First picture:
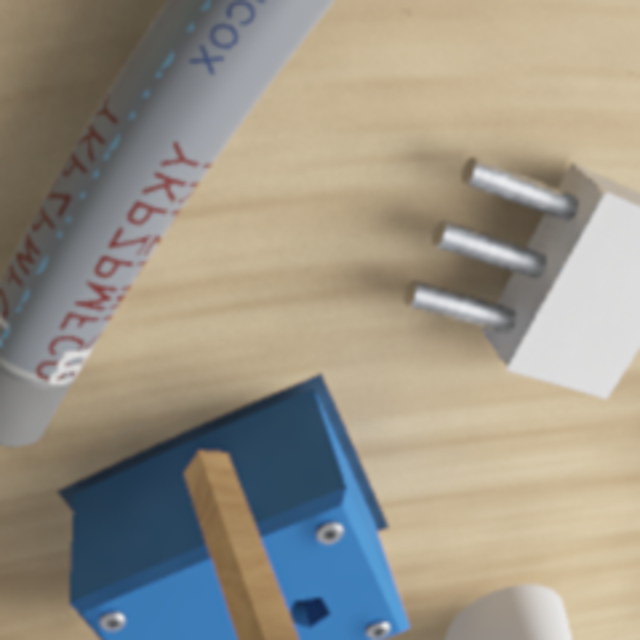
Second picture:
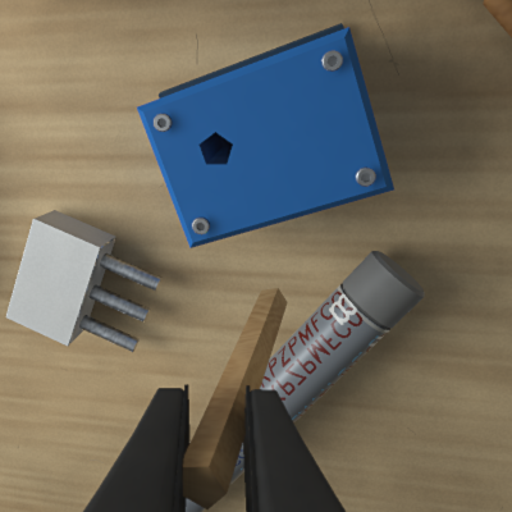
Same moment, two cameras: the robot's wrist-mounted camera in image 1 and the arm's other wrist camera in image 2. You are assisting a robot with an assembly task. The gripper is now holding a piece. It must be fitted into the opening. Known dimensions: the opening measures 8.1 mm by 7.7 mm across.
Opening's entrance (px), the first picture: [308, 612]
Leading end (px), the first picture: [208, 468]
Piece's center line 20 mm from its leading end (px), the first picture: [240, 558]
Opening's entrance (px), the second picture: [216, 149]
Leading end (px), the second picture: [272, 300]
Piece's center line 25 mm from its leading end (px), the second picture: [251, 353]
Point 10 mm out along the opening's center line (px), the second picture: [208, 157]
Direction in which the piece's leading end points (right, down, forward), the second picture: [0.29, -0.23, 0.93]
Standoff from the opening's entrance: 3 mm
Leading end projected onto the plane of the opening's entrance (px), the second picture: [273, 294]
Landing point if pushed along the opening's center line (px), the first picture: [206, 456]
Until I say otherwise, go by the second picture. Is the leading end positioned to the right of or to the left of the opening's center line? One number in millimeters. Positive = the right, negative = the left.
24
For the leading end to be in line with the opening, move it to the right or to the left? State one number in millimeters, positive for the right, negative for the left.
-24
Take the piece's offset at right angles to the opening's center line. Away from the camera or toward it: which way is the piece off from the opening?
away
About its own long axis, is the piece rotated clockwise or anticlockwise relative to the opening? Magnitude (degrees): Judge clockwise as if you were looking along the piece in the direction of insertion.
21° clockwise
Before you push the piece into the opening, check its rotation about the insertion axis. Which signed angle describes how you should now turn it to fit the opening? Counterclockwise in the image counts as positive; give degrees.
+21°
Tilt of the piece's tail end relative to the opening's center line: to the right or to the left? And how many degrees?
7° left
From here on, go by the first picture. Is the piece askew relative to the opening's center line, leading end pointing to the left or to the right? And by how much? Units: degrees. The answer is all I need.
7° left
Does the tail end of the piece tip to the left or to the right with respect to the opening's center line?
Right
